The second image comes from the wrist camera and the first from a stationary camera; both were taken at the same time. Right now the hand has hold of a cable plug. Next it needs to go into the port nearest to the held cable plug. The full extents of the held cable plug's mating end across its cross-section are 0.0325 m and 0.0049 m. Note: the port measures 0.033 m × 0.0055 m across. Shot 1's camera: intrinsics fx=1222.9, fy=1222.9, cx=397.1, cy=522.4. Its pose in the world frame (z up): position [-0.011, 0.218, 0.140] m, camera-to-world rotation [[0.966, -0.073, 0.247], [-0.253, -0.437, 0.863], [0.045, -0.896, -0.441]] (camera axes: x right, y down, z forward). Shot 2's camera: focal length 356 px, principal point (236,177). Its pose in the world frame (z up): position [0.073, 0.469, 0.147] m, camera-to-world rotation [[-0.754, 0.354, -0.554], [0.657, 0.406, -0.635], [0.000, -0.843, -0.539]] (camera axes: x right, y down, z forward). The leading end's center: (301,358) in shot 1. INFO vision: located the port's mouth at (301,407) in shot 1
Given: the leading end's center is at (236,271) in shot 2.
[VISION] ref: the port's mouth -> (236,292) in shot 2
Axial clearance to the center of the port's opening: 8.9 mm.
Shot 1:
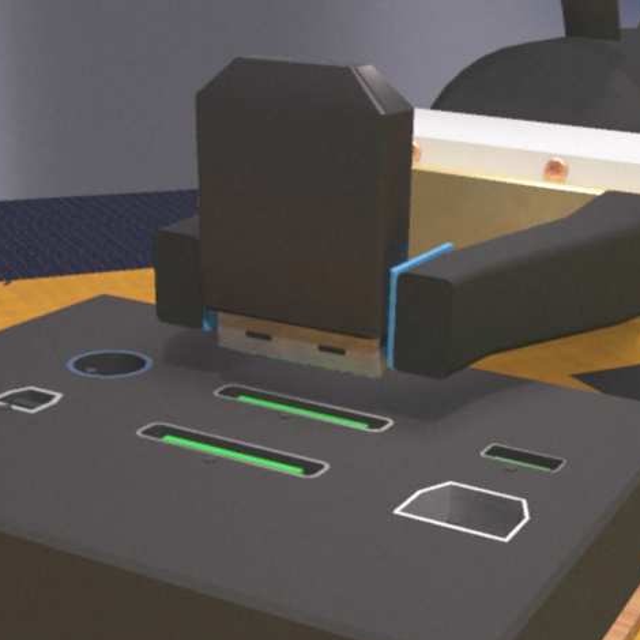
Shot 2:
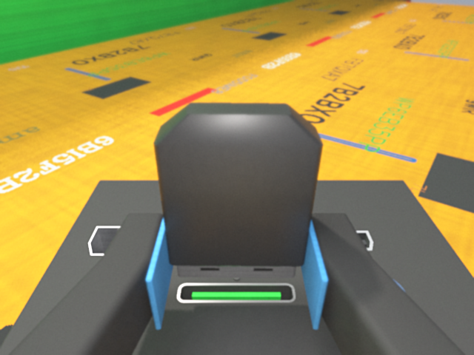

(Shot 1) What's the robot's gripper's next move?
It's lined up and straight, so slide it straight in.
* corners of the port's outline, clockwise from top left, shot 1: (214,393), (231,385), (392,421), (377,431)
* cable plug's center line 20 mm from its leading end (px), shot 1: (302,243)
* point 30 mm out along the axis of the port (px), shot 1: (303,236)
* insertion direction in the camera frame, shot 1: [-0.05, 0.90, 0.44]
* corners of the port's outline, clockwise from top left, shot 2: (181,285), (291,285), (293,300), (178,300)
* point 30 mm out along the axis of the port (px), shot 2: (236,212)
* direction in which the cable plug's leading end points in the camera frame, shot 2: [-0.01, 0.84, 0.54]
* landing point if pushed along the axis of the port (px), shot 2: (236,292)
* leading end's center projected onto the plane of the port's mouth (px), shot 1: (301,407)
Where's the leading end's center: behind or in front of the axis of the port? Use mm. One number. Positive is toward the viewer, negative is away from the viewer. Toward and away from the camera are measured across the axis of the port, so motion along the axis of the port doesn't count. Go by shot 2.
0
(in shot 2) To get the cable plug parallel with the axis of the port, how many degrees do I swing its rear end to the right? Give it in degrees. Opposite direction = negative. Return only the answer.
-1
